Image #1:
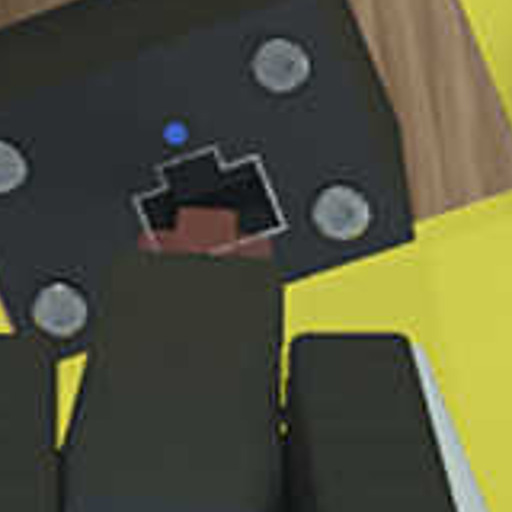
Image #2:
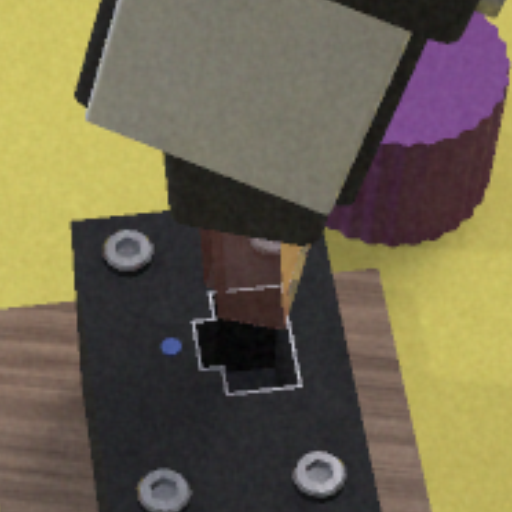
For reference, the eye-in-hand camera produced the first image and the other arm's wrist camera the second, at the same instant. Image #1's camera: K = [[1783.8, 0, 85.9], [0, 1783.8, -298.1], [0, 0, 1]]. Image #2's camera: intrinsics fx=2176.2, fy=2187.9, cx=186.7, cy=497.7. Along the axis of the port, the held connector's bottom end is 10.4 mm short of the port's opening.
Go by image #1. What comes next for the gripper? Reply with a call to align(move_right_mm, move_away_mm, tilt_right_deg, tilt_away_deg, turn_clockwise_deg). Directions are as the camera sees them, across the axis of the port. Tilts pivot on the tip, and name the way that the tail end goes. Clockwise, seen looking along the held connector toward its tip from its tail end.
align(-0.4, -0.7, 0, 4, -23)
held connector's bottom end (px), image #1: (206, 267)
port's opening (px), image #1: (209, 212)
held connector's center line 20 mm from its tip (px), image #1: (193, 362)
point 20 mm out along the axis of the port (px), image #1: (196, 309)
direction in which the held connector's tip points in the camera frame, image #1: [0.12, -0.06, 0.99]
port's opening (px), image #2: (254, 339)
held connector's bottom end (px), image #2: (265, 278)
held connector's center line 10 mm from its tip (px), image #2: (262, 213)
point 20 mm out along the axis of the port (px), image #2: (261, 219)
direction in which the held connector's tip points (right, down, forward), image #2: [0.06, 0.52, 0.85]
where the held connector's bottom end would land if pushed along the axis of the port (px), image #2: (261, 338)
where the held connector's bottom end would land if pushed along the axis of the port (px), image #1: (212, 220)
